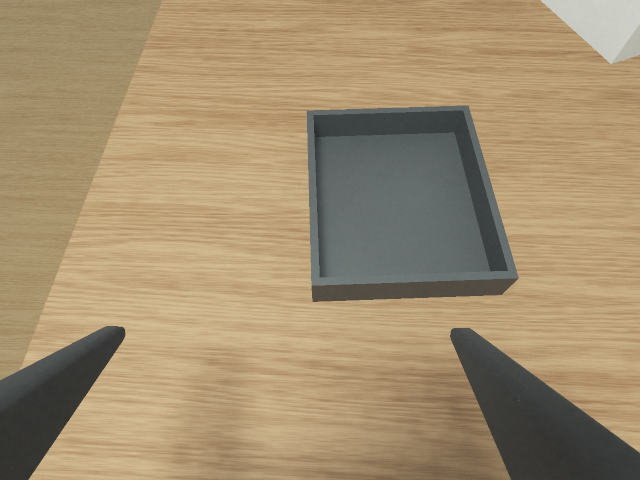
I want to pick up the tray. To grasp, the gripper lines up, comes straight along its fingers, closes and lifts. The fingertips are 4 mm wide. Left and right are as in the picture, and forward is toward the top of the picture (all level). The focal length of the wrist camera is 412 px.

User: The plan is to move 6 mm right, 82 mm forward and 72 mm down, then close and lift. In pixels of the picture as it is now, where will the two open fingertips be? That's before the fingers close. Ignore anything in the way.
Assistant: [232, 216] and [401, 216]

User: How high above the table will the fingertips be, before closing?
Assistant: 17 mm

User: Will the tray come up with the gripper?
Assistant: Yes.
